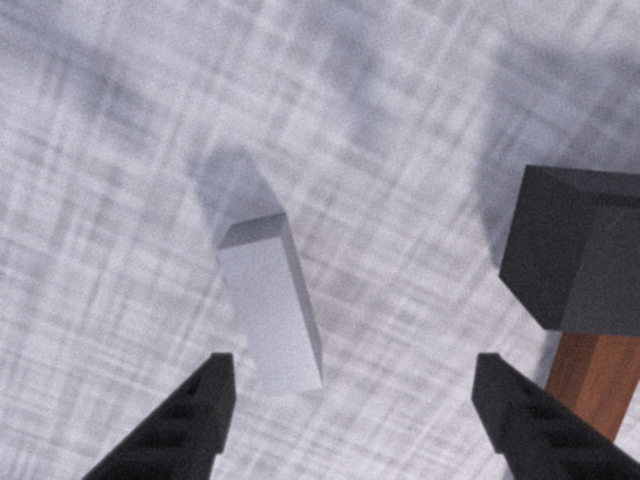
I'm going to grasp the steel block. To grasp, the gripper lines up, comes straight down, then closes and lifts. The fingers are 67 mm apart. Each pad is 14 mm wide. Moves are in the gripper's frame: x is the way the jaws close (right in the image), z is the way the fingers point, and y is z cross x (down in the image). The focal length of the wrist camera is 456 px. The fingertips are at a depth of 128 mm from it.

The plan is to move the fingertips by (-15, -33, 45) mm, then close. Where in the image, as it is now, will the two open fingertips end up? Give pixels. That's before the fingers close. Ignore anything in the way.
(208, 216) and (400, 216)

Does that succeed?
No

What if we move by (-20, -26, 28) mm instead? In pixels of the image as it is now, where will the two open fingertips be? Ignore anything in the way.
(181, 251) and (391, 251)

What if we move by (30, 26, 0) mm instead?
(340, 448) and (562, 448)
